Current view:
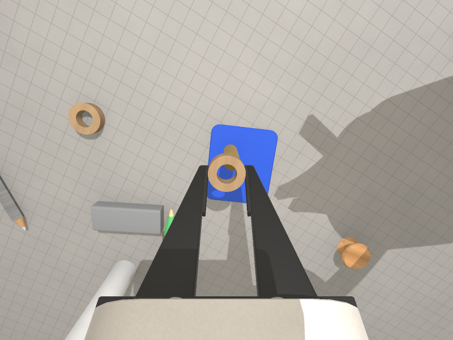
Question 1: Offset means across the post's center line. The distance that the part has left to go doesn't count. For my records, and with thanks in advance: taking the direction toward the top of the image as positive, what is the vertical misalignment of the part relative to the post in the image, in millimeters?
-4.5 mm

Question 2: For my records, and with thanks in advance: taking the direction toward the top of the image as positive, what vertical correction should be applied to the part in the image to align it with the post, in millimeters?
+4.5 mm

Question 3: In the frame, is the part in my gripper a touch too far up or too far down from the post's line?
down

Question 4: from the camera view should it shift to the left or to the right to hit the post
to the right

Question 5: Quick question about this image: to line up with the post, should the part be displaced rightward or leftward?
It should be displaced rightward.

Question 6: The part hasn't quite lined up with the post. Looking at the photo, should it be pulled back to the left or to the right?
It should be pulled back to the right.
